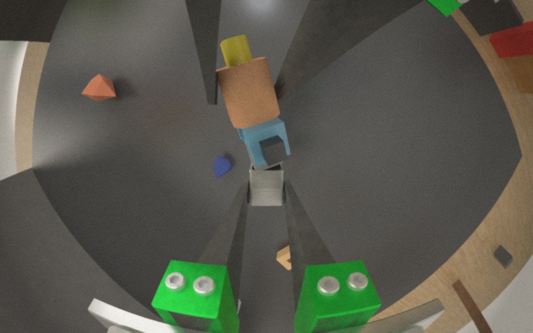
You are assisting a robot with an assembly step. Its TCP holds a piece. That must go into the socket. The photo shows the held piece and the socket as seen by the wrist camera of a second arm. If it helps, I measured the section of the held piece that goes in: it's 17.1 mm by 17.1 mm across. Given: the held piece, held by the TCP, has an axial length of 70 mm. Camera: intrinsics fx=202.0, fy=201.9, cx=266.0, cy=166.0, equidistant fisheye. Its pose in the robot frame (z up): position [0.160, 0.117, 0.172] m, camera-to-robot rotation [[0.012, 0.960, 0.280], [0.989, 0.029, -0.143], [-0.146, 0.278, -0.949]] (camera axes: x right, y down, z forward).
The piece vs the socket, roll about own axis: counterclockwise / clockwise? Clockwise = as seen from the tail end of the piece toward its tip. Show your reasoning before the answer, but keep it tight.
Across its tip, its midline runs from (253, 165) to (279, 156)
Matched to the socket, that would run from (253, 163) to (280, 157)
So it's rolled about 15° counterclockwise
Answer: Counterclockwise
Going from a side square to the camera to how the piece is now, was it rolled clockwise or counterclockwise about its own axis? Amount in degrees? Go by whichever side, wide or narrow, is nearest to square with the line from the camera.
9° counterclockwise
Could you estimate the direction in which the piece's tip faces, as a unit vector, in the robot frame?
[0.93, 0.18, -0.32]
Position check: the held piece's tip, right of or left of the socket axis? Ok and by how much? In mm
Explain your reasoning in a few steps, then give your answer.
Tip at (266, 160), socket at (266, 165)
Gap along the axis ≈ 6.3 mm
Pushed straight in, it lands at (266, 170)
Its miss has a component of 0.2 px right
Scale that way ≈ 1.6 px/mm
Offset = 0.2 / 1.6 = 0.1 mm
Answer: 0.1 mm right
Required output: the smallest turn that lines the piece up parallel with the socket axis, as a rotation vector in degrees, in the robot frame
[0, -19, -11]
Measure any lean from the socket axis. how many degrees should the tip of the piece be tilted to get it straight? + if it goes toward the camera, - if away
+17°
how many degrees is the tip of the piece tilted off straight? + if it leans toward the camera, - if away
-17°
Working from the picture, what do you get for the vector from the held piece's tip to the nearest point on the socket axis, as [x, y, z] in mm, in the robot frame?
[0.0, -1.8, -10.9]
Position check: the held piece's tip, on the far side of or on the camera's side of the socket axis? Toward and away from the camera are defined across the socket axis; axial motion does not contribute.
Camera's side
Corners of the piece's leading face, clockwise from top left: (250, 159), (275, 150), (284, 162), (257, 172)
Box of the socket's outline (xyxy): [251, 162, 281, 170]
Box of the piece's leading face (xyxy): [250, 150, 284, 172]
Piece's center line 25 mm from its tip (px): (255, 122)
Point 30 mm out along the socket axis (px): (266, 119)
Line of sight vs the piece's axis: 59°
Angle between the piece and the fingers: 53°
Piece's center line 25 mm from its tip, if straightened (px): (266, 118)
